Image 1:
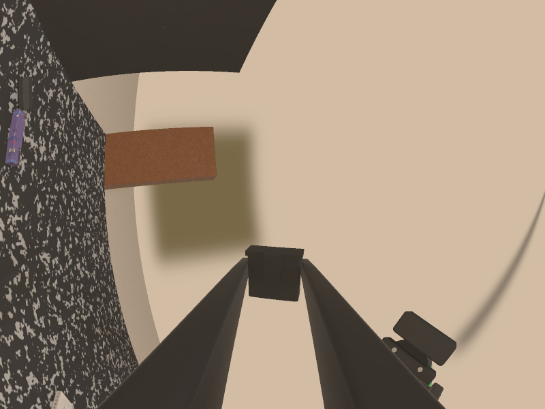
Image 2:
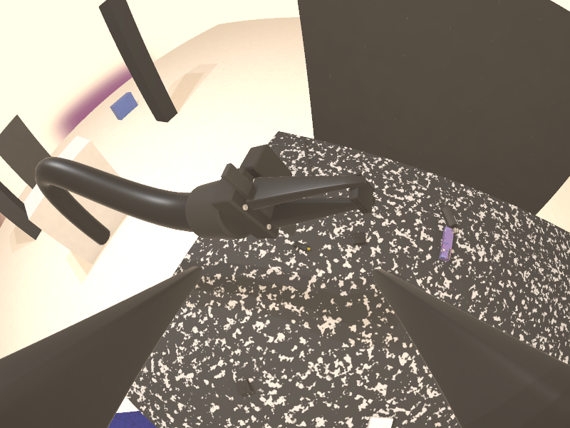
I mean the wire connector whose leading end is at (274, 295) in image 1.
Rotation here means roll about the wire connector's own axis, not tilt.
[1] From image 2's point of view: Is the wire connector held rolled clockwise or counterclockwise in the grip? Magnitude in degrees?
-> 11.2° counterclockwise
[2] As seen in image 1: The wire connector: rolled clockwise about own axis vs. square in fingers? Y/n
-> Yes
